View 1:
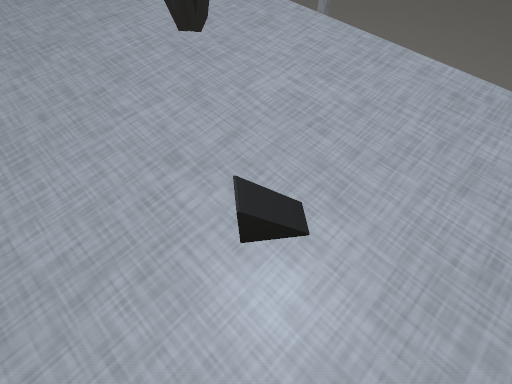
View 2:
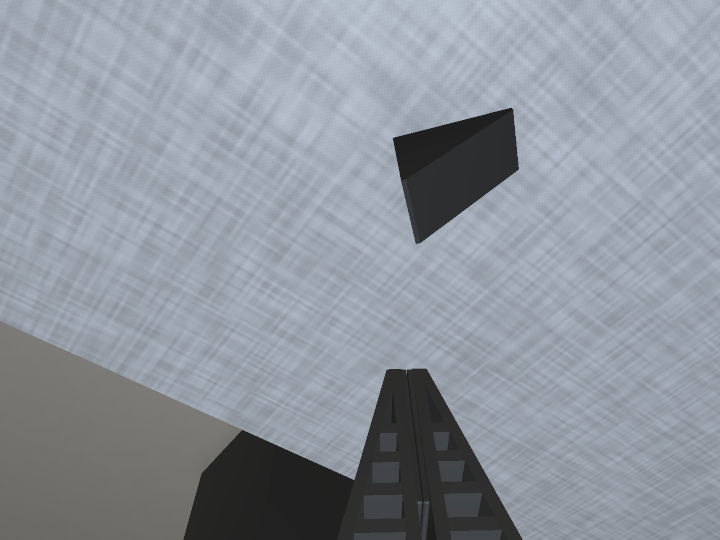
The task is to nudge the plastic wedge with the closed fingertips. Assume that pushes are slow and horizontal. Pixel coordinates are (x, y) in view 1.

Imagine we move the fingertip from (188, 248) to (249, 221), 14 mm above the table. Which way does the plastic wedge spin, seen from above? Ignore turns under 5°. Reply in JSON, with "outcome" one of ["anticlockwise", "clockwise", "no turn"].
{"outcome": "no turn"}

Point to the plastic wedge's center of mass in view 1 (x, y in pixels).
(262, 213)
